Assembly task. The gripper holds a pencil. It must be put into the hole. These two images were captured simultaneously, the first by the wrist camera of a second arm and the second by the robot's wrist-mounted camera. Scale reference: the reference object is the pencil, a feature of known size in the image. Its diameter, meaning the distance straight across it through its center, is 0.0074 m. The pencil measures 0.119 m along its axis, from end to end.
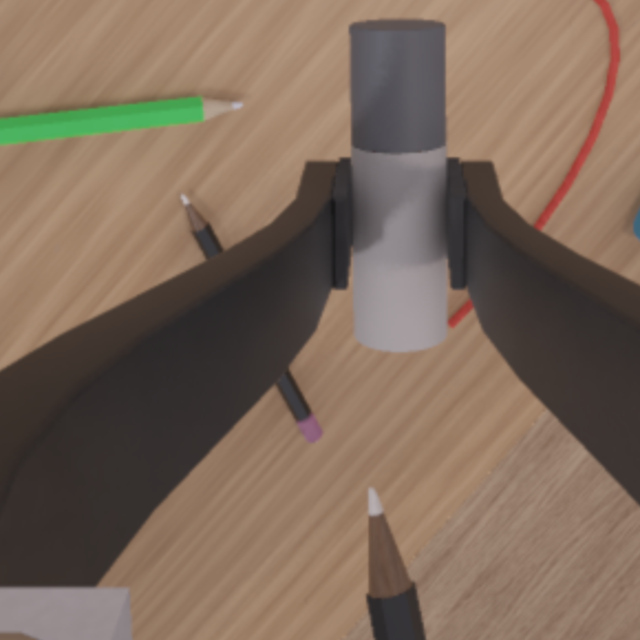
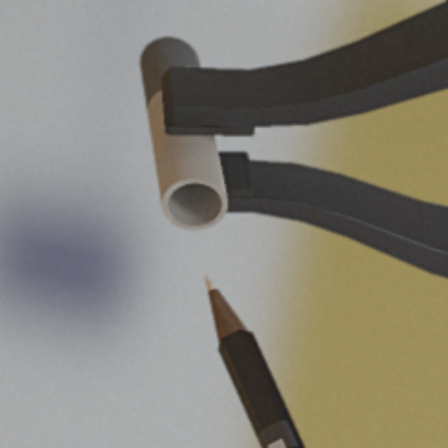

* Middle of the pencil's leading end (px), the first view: (371, 487)
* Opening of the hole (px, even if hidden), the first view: (400, 332)
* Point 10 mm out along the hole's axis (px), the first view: (401, 399)
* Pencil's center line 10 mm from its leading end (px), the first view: (384, 558)
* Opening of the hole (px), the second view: (195, 205)
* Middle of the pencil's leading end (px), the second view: (206, 276)
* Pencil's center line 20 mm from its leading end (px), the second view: (247, 366)
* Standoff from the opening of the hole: 0.0238 m
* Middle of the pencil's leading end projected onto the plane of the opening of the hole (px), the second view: (190, 186)
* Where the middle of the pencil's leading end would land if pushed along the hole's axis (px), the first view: (368, 331)

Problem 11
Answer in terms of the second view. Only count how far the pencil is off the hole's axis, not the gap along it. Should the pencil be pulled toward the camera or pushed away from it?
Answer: pushed

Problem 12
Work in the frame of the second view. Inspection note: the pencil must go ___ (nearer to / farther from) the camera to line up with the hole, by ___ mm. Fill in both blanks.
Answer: Farther from, 4.6 mm

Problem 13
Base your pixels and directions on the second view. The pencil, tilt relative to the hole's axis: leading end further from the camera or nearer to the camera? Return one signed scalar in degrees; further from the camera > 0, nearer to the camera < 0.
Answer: -13

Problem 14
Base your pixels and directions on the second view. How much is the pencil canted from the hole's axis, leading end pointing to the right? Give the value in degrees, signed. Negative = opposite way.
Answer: -13

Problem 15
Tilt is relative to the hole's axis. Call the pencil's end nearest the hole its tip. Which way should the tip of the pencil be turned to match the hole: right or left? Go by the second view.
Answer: Right
